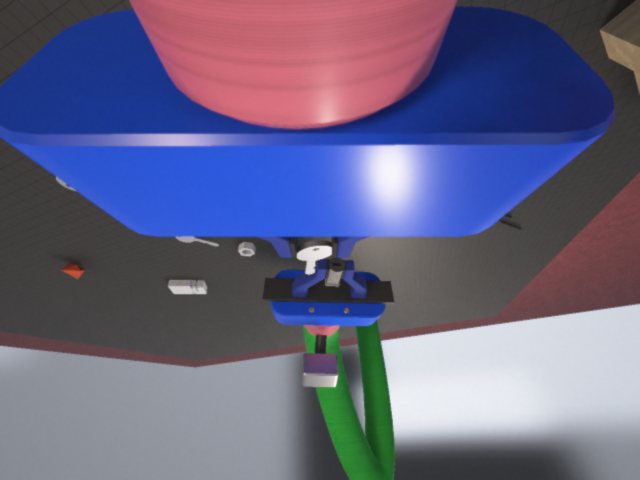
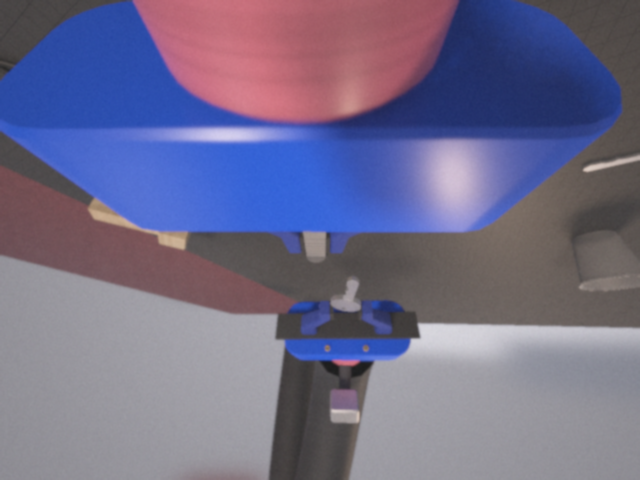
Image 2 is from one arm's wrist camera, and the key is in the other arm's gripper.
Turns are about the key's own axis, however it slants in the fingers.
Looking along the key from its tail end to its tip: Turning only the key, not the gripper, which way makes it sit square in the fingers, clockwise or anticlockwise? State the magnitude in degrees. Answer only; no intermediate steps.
10° clockwise
